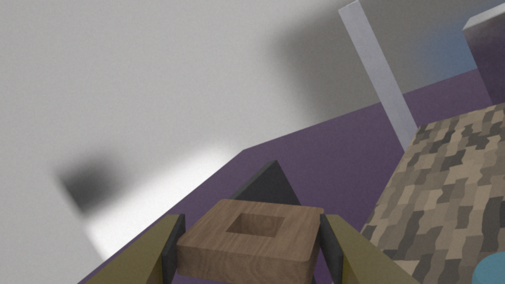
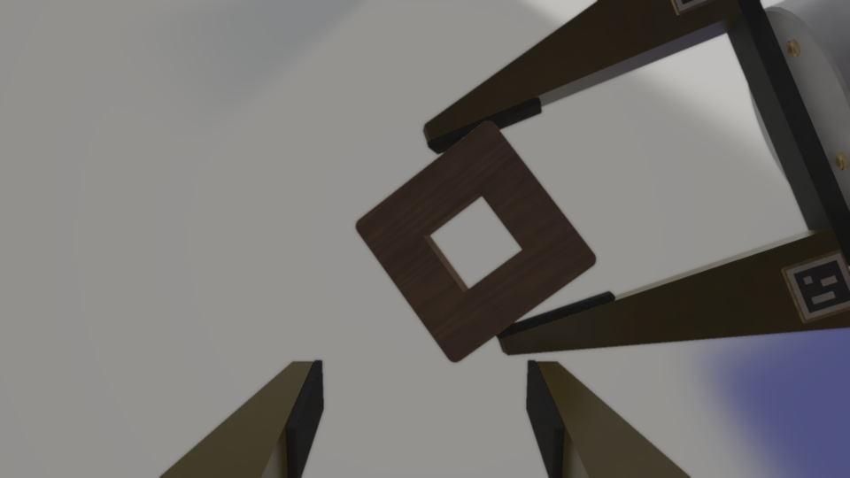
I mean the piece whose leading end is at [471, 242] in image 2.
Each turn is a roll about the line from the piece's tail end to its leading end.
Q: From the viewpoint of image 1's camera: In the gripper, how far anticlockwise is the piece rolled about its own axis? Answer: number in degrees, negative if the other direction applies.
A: -16.6
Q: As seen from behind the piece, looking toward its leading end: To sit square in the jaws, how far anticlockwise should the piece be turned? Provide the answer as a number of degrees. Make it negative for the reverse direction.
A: +16.6
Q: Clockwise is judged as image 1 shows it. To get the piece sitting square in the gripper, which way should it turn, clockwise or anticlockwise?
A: anticlockwise
